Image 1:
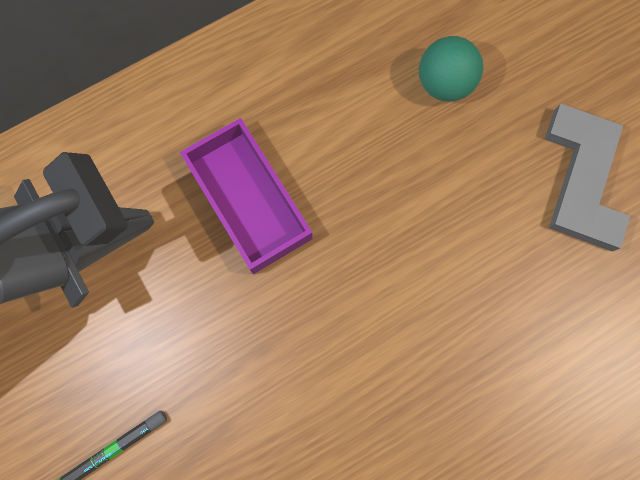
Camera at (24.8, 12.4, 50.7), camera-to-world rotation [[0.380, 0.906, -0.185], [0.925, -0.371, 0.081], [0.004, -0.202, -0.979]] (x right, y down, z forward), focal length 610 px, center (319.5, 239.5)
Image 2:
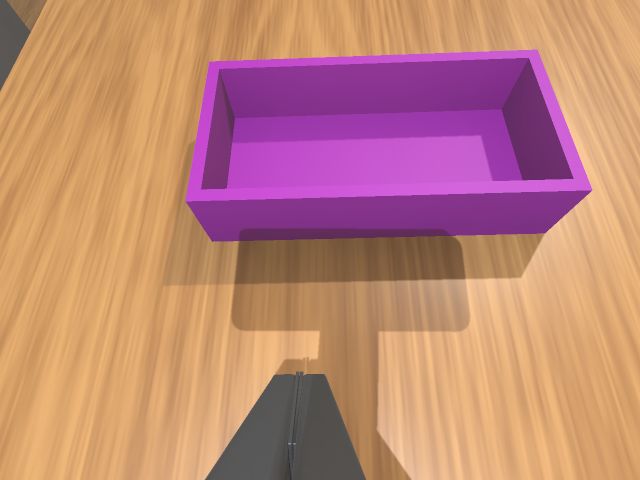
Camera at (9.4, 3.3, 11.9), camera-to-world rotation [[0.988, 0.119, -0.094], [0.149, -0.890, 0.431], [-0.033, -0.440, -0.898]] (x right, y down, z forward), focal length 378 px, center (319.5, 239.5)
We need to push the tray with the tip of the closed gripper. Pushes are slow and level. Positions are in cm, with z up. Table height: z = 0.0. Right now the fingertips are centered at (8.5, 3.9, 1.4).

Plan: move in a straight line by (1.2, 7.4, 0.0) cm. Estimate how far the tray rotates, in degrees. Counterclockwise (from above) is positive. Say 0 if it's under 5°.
0

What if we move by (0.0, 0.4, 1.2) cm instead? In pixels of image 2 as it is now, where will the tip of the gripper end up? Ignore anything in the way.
(299, 367)

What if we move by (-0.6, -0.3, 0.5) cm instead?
(273, 400)
